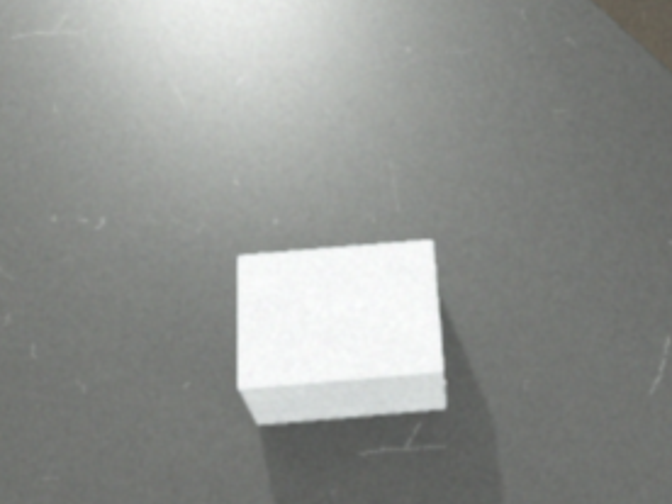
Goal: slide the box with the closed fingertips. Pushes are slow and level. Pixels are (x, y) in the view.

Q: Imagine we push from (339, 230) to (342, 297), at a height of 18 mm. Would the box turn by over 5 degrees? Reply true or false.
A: false
